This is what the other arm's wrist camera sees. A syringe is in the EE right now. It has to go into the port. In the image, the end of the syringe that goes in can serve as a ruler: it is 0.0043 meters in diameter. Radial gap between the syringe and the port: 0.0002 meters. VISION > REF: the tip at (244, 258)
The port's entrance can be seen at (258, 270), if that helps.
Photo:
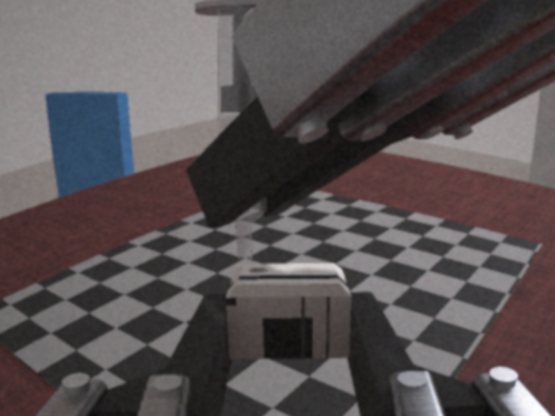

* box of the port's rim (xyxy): [248, 267, 267, 273]
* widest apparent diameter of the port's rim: 20 px
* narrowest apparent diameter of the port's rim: 6 px
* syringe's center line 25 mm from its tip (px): (242, 154)

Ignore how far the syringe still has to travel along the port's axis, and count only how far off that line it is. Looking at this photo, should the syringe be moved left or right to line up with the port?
It should be moved right.
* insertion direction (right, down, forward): [-0.01, 0.94, 0.33]
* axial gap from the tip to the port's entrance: 2.1 mm

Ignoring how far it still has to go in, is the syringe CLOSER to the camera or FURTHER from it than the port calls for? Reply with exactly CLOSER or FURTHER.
FURTHER

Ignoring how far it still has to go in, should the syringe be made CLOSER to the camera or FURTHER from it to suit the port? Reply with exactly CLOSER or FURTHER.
CLOSER
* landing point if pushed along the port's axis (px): (245, 267)
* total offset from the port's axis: 4.4 mm
